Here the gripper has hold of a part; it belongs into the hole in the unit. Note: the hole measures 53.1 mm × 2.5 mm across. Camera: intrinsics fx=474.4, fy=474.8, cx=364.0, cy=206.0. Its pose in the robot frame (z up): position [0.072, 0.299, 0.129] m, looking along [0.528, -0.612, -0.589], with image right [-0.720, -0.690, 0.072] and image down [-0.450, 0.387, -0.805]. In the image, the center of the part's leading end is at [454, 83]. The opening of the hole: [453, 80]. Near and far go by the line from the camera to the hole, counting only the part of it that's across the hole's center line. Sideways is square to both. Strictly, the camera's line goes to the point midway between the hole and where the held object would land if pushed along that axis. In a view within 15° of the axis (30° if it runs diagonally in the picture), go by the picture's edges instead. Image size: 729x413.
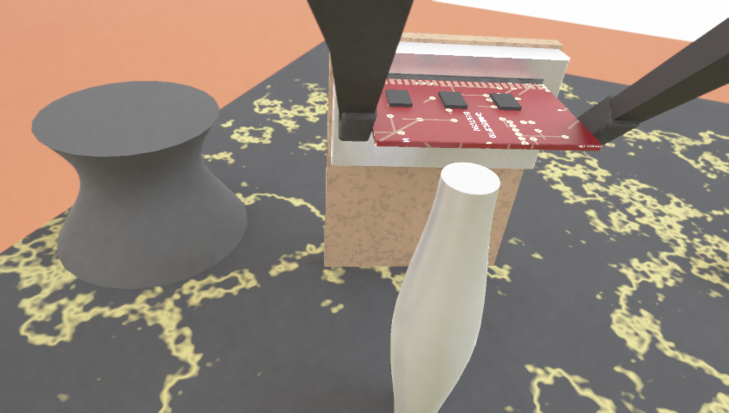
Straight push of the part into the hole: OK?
Yes. It's lined up and straight, so slide it straight in.

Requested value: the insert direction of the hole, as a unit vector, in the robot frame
[0.75, -0.66, 0.00]

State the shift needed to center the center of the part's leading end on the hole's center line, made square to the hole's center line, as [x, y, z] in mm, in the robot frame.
[-0.1, -0.1, 0.2]

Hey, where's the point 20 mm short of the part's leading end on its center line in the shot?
[473, 115]

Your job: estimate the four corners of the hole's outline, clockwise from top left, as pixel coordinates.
[360, 72], [543, 79], [540, 87], [360, 81]

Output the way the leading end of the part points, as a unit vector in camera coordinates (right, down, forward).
[-0.09, -0.60, 0.80]

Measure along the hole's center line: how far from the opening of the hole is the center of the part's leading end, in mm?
1.8 mm

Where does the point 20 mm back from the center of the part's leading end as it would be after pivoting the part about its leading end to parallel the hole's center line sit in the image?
[473, 114]

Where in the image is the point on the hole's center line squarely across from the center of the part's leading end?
[454, 82]

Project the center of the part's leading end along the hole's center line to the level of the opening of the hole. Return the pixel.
[452, 81]
